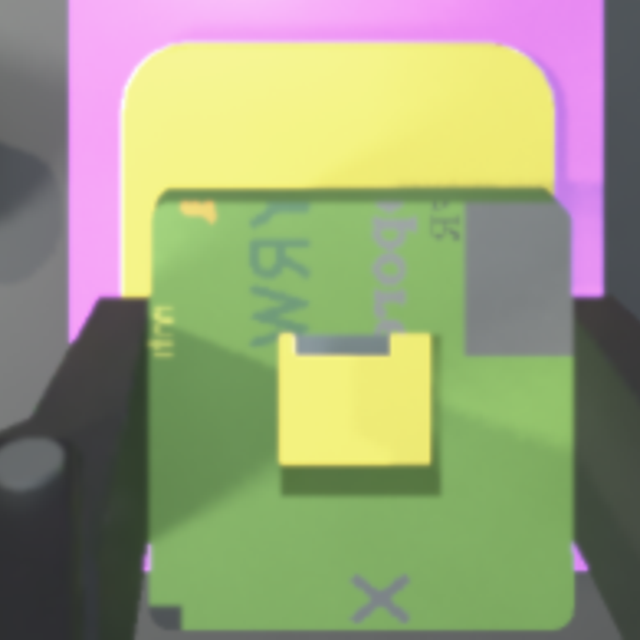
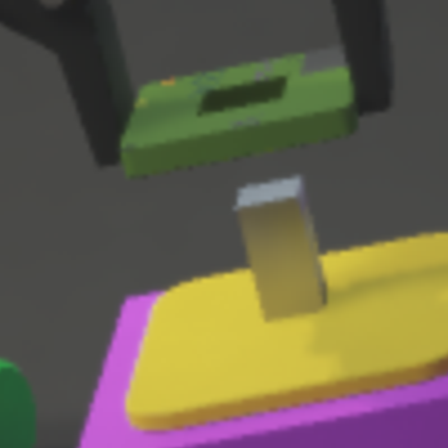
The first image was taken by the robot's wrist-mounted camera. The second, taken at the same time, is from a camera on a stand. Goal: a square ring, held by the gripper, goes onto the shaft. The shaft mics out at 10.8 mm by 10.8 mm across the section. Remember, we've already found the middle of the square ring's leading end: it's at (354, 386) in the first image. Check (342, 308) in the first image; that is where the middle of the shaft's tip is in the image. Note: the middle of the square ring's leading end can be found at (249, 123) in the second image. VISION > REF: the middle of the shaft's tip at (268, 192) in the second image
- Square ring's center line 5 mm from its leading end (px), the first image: (361, 414)
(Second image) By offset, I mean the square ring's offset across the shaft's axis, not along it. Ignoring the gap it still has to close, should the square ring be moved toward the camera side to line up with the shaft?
No
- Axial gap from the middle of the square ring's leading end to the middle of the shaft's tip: 13 mm
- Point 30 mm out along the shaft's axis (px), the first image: (381, 476)
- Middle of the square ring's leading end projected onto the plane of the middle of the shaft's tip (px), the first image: (341, 323)
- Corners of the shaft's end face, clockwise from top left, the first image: (294, 260), (390, 260), (390, 356), (294, 356)
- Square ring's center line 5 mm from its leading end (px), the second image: (243, 96)
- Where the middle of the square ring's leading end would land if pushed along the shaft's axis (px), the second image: (267, 195)
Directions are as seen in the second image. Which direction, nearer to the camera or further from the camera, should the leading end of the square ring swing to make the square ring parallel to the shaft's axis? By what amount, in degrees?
0.3° further
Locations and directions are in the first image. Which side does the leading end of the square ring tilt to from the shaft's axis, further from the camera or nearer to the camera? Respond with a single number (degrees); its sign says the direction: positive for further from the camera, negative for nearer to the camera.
0.3
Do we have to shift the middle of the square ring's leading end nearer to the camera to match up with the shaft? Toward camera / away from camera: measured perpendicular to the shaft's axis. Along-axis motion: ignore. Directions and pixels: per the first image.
Yes
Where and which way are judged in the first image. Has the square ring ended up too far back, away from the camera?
Yes
